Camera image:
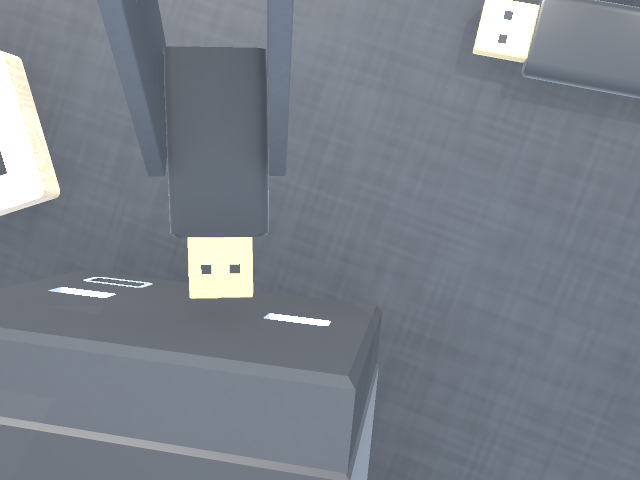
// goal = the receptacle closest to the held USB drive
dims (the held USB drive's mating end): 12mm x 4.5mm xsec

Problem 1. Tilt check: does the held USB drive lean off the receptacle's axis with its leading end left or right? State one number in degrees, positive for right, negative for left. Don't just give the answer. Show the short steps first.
Leading end at (222, 295)
30 mm back along its center line: (218, 138)
If it were straight, that would be at (234, 139)
The difference has a component of 15.4 px left
At about 5.4 px/mm, that's 15.4 / 5.4 = 2.9 mm
Its tail end leans asin(2.9 / 30) = 6° that way, so its leading end points right
Answer: 6
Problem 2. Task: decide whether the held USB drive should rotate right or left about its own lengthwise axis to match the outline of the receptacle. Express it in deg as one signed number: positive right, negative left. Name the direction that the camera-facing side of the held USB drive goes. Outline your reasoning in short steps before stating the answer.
Across its leading end, its midline runs from (190, 296) to (253, 294)
Matched to the receptacle, that would run from (192, 294) to (252, 296)
So it's rolled about 15° right
Answer: -15
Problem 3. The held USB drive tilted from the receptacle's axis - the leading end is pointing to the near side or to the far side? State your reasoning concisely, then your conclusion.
If it were straight, the held USB drive would be seen about 79° from end-on
It's seen about 75° from end-on
Its tail end leans 79 - 75 = 4° to the near side, so its leading end points to the far side
Answer: Far side
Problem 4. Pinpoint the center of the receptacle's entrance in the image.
(297, 319)
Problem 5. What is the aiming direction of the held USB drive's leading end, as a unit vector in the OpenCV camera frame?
[0.00, 0.98, 0.17]
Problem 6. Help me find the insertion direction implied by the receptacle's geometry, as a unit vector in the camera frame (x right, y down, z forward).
[-0.09, 0.99, 0.09]
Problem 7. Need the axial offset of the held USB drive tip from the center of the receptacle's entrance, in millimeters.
3.6
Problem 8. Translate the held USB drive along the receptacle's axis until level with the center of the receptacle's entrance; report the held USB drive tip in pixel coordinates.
(220, 313)
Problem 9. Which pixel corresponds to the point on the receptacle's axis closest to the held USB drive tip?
(299, 301)
